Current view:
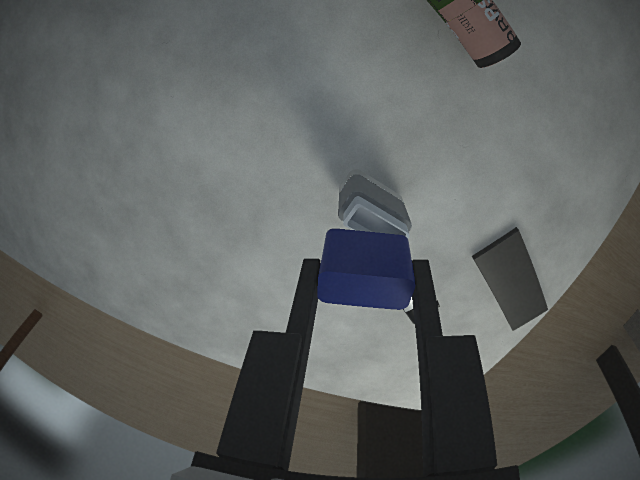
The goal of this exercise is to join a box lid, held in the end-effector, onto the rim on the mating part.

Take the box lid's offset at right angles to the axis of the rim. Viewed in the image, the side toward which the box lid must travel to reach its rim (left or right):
Right

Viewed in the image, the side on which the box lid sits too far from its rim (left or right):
Left

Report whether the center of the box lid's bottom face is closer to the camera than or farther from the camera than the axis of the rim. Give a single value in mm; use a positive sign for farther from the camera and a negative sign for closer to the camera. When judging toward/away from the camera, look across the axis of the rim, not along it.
-2

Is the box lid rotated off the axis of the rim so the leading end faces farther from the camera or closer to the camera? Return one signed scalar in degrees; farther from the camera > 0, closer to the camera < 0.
-5

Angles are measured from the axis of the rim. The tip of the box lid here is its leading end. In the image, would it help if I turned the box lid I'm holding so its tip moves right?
No

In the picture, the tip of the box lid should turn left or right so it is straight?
left

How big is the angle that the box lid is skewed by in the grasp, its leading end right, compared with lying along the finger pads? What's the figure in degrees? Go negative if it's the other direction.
0

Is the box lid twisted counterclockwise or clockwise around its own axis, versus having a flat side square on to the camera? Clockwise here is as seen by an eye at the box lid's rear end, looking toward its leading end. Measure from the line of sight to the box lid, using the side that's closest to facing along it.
clockwise

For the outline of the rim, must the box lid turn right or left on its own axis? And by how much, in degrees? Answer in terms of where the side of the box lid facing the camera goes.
28° right

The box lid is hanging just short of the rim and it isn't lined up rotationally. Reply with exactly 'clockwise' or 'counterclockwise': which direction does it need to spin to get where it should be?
clockwise

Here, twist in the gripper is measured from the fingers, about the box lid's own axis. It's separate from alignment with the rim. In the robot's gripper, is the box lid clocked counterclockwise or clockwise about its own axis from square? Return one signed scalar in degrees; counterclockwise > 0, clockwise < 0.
-7
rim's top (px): (377, 229)
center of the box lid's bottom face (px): (366, 247)
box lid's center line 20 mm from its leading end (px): (365, 274)
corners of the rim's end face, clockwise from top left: (357, 202), (411, 234), (394, 254), (341, 224)
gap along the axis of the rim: 19 mm
